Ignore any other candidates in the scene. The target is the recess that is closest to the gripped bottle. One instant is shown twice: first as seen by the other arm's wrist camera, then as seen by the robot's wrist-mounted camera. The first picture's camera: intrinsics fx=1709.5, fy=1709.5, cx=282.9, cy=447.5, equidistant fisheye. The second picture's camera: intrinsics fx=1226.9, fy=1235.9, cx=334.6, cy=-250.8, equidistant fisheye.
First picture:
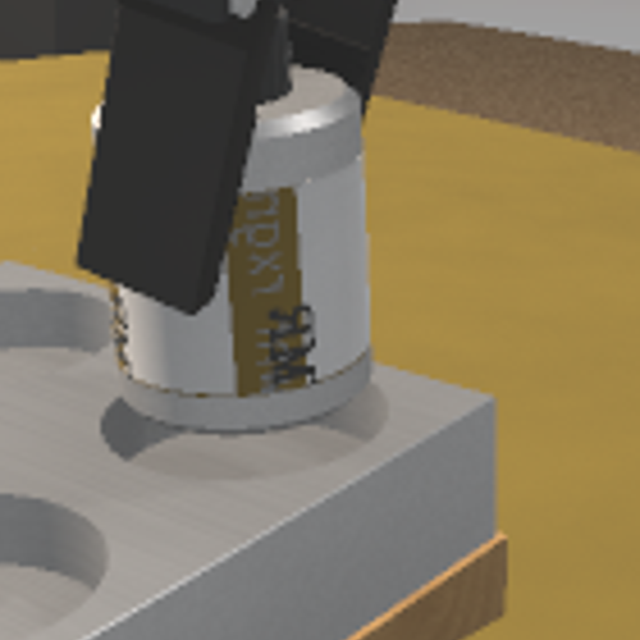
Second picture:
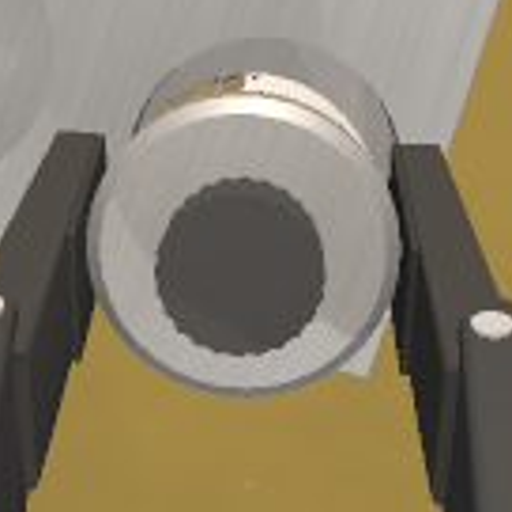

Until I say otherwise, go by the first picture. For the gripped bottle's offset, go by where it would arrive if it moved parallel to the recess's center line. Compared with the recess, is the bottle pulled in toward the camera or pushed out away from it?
Pulled in

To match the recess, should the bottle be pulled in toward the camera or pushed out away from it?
Pushed out
